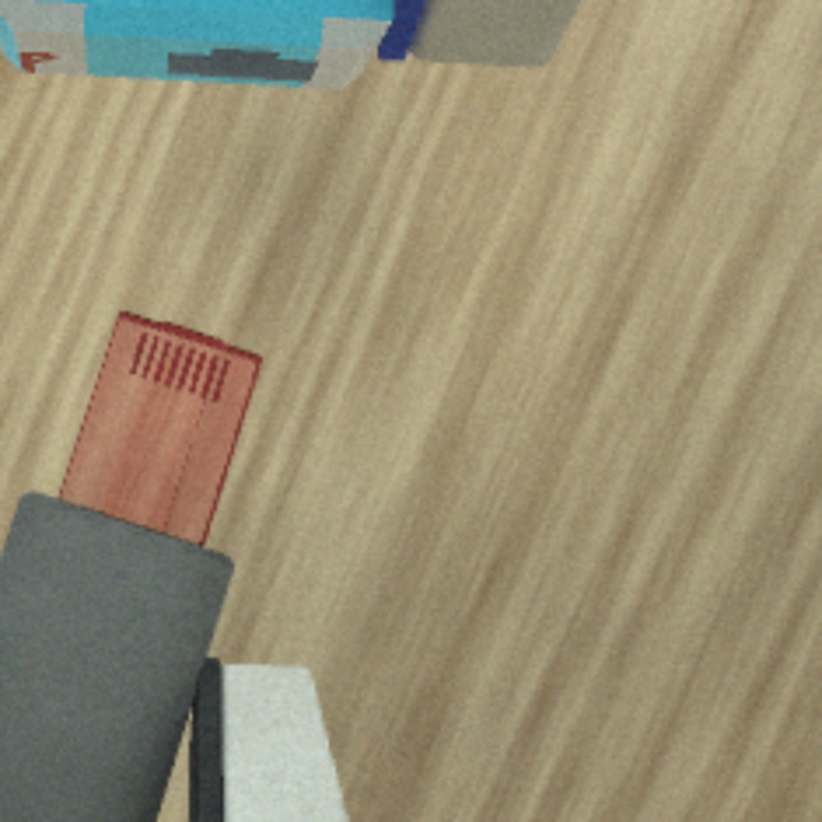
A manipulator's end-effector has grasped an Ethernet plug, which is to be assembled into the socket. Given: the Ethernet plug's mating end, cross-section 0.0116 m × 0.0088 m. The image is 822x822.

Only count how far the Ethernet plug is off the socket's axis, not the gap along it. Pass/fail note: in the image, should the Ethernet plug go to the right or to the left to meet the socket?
To the right

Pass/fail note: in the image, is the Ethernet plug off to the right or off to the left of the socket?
Off to the left

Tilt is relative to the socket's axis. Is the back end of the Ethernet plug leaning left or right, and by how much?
Left, 15°

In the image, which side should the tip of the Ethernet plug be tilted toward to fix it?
Left
